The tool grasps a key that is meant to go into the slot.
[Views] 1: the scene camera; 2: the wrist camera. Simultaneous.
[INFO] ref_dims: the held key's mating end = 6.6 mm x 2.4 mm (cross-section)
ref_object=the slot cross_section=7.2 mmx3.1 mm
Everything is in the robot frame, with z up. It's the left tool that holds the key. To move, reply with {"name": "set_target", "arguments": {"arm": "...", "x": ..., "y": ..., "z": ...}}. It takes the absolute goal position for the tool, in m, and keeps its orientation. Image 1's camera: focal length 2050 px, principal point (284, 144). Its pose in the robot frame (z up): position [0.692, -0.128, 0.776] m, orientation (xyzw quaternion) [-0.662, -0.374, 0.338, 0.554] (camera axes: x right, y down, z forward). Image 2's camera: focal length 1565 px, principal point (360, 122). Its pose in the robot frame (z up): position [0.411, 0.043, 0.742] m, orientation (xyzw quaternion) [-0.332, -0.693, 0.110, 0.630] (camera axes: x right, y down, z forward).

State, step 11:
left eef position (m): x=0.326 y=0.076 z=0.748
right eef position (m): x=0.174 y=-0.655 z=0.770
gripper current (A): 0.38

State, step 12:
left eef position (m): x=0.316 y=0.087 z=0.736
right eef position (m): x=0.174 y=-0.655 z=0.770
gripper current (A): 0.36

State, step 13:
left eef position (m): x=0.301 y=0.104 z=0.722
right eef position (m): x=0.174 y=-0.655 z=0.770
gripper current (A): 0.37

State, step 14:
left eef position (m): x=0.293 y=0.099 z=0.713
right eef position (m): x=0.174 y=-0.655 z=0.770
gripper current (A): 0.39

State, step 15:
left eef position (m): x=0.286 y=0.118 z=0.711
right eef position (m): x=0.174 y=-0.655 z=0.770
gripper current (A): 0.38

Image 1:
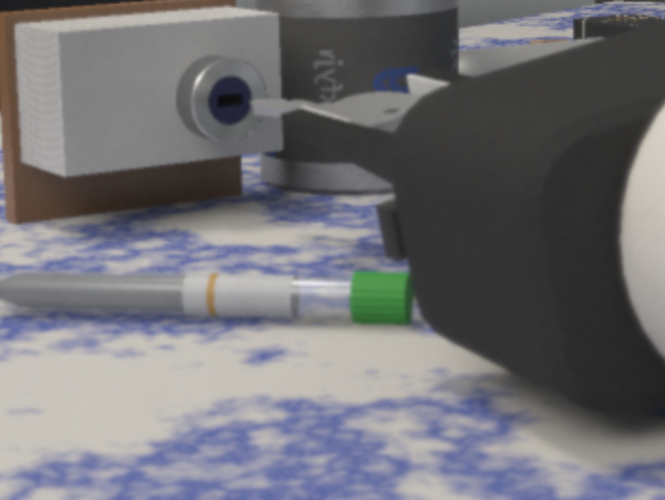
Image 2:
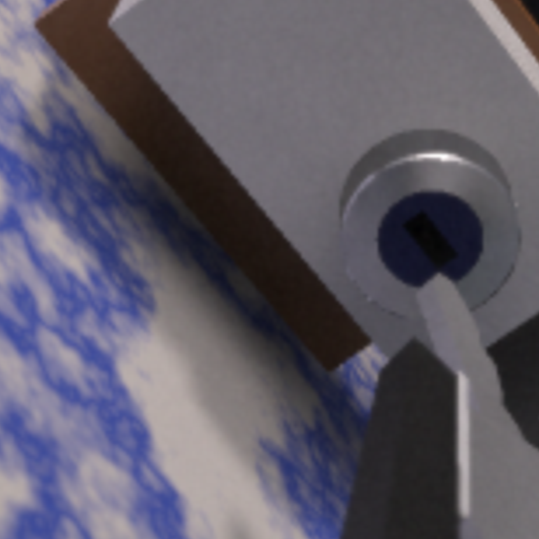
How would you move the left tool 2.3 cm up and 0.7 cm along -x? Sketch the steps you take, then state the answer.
Now at x=0.286 y=0.118 z=0.711
Move by x=-0.007 y=0.000 z=0.023
x: 0.286 - 0.007 = 0.279
y: 0.118 + 0.000 = 0.118
z: 0.711 + 0.023 = 0.734
Answer: {"name": "set_target", "arguments": {"arm": "left", "x": 0.279, "y": 0.118, "z": 0.734}}

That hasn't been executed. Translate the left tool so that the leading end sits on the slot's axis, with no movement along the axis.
{"name": "set_target", "arguments": {"arm": "left", "x": 0.286, "y": 0.118, "z": 0.711}}

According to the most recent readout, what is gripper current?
0.38 A
